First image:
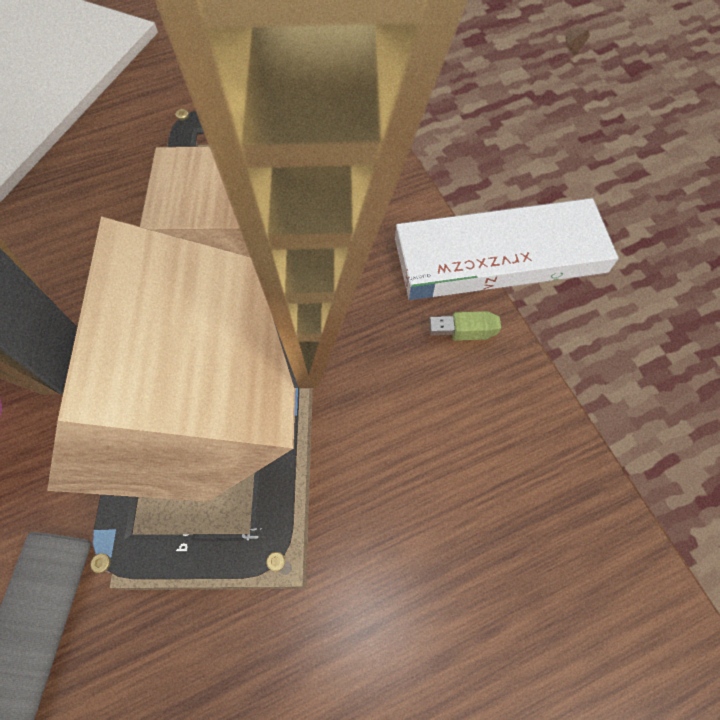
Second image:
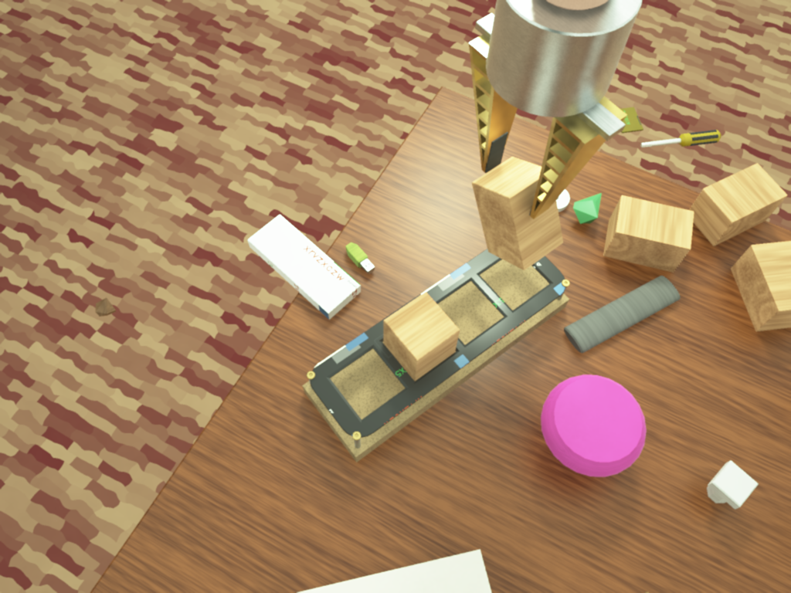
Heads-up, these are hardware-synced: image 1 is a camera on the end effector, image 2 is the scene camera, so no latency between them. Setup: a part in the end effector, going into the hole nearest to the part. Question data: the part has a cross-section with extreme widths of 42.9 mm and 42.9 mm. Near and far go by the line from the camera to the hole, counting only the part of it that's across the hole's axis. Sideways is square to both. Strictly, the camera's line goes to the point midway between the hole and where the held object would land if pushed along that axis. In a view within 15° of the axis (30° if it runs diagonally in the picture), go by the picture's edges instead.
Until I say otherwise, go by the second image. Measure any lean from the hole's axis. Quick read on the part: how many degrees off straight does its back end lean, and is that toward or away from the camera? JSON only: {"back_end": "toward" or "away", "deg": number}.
{"back_end": "away", "deg": 17}
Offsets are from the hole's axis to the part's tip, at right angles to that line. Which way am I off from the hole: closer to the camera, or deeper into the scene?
Closer to the camera.
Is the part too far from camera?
No
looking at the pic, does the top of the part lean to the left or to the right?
left
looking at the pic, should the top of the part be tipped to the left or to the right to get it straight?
right
